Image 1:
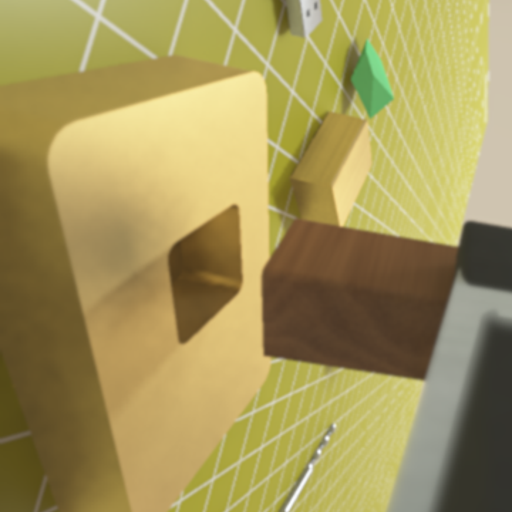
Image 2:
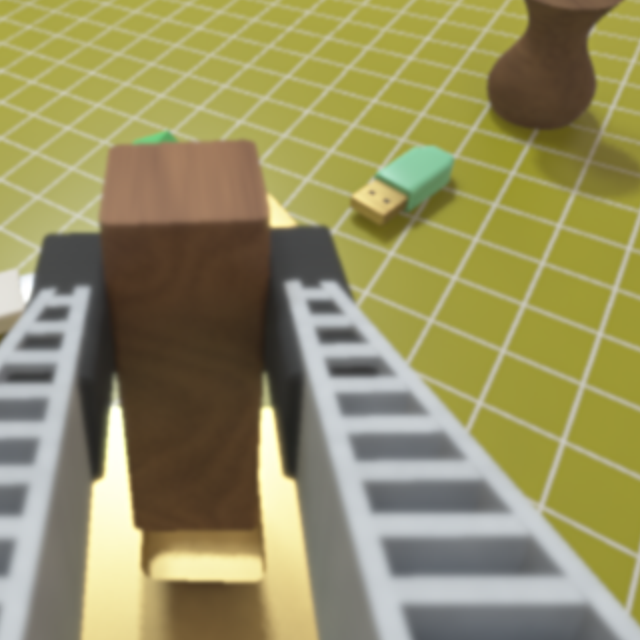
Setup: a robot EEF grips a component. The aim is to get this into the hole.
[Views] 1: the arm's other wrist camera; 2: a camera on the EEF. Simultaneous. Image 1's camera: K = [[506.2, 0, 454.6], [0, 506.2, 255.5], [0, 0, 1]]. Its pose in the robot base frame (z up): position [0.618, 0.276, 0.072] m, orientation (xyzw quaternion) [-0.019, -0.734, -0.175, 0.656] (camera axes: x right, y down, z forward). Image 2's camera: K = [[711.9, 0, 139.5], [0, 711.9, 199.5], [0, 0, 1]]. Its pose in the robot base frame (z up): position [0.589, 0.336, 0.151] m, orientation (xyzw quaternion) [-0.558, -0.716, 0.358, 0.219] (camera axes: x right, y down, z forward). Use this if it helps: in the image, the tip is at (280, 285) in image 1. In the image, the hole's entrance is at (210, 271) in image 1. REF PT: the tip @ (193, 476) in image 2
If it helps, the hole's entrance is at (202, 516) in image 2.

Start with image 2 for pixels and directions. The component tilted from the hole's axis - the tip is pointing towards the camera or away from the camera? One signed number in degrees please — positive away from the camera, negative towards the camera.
-9.0
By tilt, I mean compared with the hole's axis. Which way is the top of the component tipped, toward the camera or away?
away
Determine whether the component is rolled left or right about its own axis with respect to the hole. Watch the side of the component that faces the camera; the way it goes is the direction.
Right
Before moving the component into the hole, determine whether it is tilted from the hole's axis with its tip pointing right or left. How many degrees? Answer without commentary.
Left, 1.4°
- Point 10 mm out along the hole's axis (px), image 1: (257, 283)
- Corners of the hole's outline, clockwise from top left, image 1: (165, 248), (239, 199), (243, 289), (179, 350)
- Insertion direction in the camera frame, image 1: [-0.97, -0.23, 0.08]
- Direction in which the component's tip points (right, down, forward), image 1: [-0.98, -0.17, -0.07]
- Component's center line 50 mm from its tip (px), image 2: (185, 244)
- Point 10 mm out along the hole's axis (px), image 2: (200, 490)
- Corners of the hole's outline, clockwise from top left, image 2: (145, 459), (259, 460), (267, 581), (138, 578)
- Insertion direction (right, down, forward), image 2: [0.09, 0.76, 0.65]
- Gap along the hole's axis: 15 mm
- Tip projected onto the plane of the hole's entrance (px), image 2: (196, 516)
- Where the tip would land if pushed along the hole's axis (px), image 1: (209, 267)
